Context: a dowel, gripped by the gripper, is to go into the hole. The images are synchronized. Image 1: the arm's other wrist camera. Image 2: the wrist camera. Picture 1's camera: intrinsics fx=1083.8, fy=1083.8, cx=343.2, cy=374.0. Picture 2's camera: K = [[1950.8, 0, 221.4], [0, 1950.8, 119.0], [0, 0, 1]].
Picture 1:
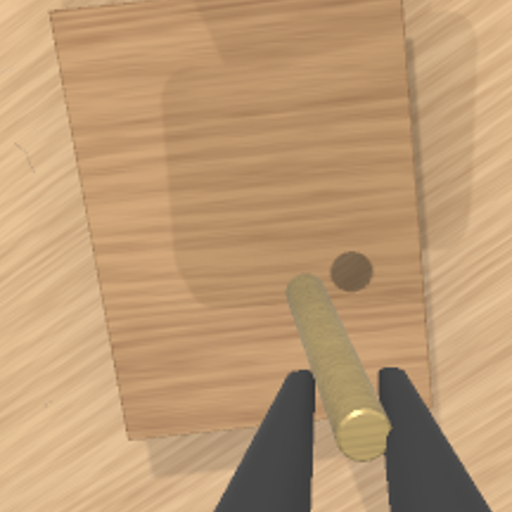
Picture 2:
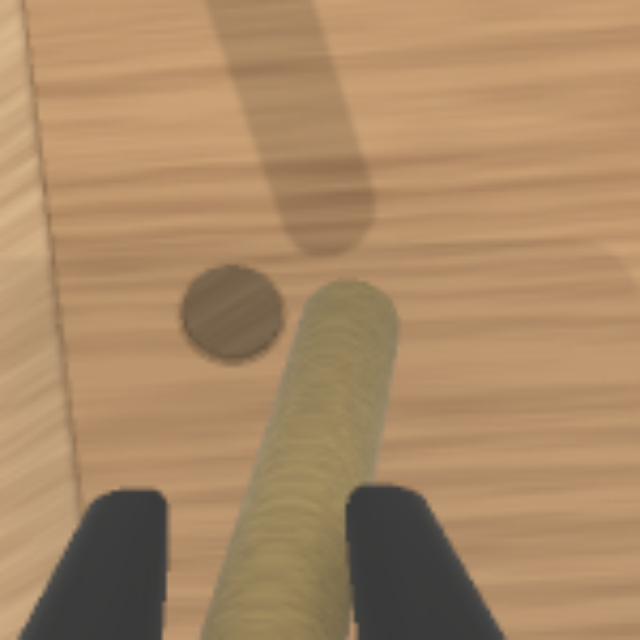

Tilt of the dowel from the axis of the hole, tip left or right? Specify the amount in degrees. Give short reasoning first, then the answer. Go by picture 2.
Tip at (350, 324)
30 mm back along its center line: (307, 503)
If it were straight, that would be at (359, 502)
The difference has a component of 51.6 px left
At about 17.42 px/mm, that's 51.6 / 17.42 = 3.0 mm
Its tail end leans asin(3.0 / 30) = 6° that way, so its tip points right
So: 6° right
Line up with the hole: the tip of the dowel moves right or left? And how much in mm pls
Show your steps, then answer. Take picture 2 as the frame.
Tip at (350, 324), hole at (231, 314)
Gap along the axis ≈ 6.3 mm
Pushed straight in, it lands at (349, 296)
Its miss has a component of 116.4 px right
Scale that way ≈ 13.22 px/mm
Offset = 116.4 / 13.22 = 8.8 mm
So: 8.8 mm left
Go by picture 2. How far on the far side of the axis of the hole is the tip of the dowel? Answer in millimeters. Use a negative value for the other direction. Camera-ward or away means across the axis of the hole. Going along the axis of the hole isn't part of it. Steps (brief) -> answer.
Picture 2: tip at (350, 324), hole at (231, 314)
Picture 1: tip at (305, 292), hole at (351, 273)
Let g be the gap along the axis, d the offset away from picture 2's camera, and s the offset to the right in picture 2
s ≈ 8.8 mm
In picture 2 it looks -0.4 mm out along the axis: 0.34 g + 0.94 d - 0.08 s = -0.4
In picture 1 it looks 1.6 mm out along the axis: 0.27 g - 0.94 d - 0.21 s = 1.6
Solving: g = 6.2 mm, d = -1.9 mm
So: -1.9
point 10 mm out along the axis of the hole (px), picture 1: (354, 288)
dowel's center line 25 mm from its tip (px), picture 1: (322, 334)
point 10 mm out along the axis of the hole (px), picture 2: (225, 361)
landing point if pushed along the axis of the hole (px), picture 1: (304, 282)
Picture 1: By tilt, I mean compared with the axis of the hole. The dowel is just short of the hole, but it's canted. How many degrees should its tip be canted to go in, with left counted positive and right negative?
-6°
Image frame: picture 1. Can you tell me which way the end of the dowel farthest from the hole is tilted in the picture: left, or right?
Right
